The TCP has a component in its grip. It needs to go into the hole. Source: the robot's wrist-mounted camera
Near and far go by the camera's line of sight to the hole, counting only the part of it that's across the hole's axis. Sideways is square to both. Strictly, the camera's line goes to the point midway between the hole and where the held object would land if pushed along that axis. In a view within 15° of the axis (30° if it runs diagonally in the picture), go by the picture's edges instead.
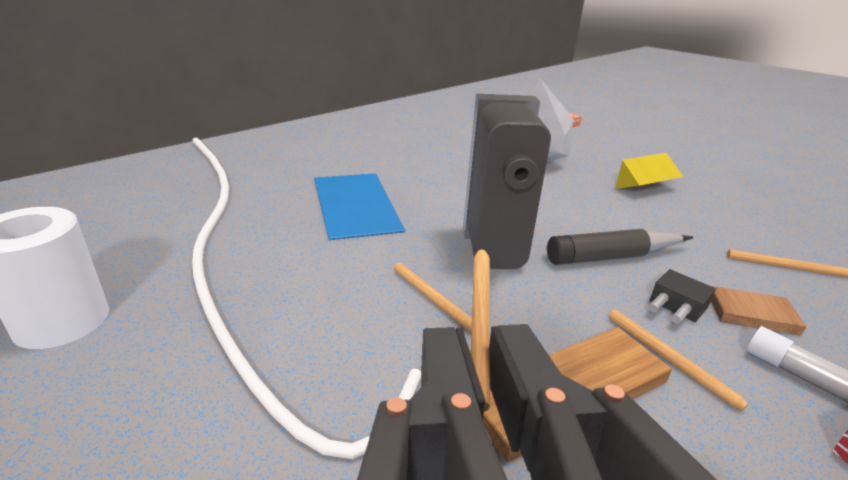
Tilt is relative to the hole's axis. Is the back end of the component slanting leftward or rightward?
It slants leftward.

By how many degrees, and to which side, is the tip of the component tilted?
9° to the right

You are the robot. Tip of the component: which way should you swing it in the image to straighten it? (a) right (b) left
b

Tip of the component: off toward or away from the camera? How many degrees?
Toward, 3°

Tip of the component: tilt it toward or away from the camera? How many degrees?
Away, 3°

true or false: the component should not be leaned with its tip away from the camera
false

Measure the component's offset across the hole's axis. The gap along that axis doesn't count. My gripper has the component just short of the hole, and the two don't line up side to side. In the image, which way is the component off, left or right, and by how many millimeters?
Left, 28.0 mm

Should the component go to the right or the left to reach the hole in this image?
The right
